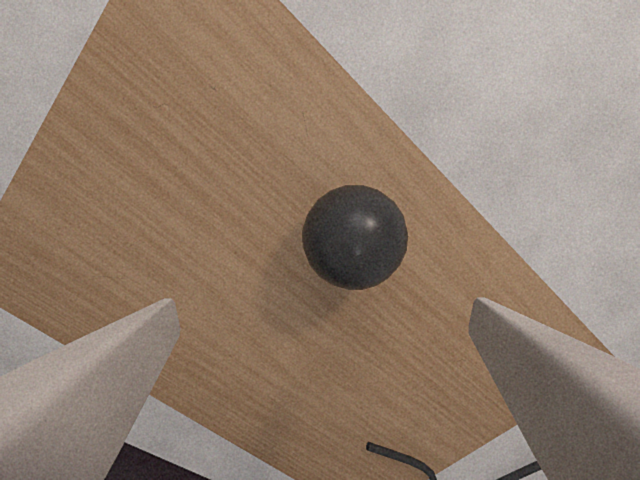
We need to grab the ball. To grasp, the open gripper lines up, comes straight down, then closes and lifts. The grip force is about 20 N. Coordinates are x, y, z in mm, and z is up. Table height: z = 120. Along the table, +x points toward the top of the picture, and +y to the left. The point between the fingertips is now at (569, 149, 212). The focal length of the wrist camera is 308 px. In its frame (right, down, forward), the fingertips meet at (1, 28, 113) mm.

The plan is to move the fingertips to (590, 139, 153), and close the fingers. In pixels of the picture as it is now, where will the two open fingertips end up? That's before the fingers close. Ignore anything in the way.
(238, 216) and (445, 215)

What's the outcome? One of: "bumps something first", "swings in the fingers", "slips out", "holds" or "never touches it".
holds

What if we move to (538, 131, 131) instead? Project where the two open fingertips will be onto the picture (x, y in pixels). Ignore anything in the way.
(267, 282) and (433, 282)

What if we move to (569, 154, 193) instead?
(184, 289) and (437, 288)
